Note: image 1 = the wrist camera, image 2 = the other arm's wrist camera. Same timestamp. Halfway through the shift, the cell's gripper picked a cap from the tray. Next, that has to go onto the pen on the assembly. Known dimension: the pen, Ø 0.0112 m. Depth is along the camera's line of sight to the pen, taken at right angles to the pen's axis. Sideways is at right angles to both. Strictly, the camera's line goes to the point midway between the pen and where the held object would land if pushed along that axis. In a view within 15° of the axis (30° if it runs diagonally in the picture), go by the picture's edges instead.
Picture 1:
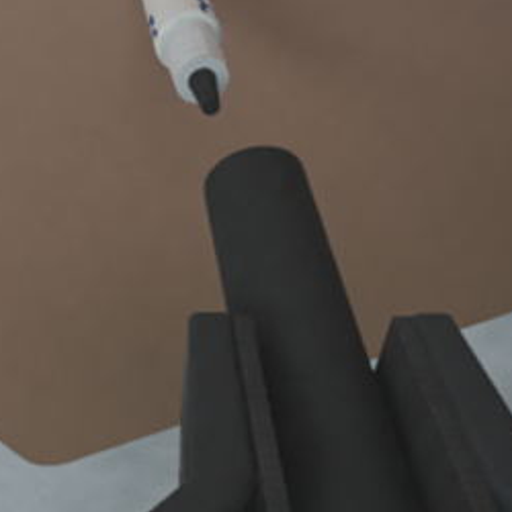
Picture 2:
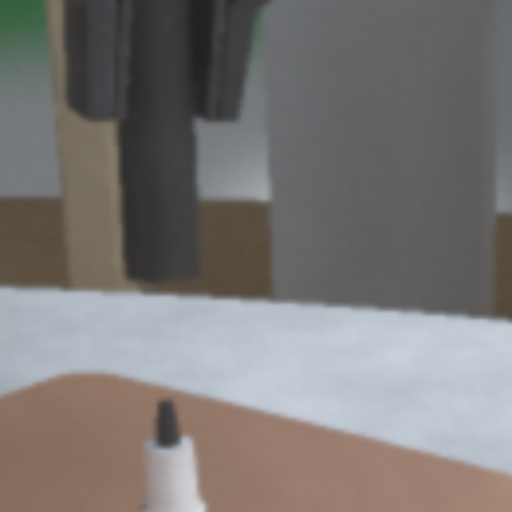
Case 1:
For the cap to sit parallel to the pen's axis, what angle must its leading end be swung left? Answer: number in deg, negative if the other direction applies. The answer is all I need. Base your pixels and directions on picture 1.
3
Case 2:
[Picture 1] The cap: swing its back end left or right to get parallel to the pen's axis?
right
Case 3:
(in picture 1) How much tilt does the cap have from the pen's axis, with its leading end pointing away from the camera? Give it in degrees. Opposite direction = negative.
-2
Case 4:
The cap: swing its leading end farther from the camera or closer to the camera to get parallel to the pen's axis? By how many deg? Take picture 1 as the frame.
farther, 2°
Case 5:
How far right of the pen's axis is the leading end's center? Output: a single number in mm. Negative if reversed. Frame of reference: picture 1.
2.3
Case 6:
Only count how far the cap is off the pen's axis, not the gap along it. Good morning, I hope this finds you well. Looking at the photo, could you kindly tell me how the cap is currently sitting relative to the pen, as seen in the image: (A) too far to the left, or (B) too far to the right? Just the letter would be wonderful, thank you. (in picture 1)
B
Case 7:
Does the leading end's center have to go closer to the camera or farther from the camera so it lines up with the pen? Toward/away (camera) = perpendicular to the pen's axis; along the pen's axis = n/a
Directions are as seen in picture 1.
farther
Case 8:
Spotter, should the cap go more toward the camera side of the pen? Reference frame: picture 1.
No
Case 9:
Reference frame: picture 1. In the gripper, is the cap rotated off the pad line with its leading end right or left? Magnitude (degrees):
left, 4°
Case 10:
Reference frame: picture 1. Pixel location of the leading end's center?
(253, 182)
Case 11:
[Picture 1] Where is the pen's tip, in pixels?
(211, 108)
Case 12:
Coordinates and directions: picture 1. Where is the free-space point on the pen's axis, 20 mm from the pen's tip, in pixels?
(235, 178)
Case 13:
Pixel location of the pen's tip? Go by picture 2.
(165, 401)
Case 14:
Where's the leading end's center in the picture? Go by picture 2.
(162, 276)
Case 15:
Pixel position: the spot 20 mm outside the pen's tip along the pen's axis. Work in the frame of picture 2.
(159, 307)
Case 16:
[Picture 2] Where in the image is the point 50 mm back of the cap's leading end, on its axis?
(151, 18)
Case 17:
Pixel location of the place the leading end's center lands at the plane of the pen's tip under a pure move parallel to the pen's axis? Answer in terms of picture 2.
(171, 409)
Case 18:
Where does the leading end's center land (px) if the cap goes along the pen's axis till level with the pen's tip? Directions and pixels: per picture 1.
(217, 83)
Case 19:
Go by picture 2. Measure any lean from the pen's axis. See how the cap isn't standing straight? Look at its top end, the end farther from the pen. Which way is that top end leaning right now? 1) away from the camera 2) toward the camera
1
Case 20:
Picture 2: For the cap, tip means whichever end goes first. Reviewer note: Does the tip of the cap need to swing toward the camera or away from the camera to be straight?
The tip needs to swing 4° away from the camera.
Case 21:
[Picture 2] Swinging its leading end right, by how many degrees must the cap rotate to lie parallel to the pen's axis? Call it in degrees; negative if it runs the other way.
1
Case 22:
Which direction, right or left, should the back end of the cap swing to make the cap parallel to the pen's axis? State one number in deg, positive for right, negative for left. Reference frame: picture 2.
-1
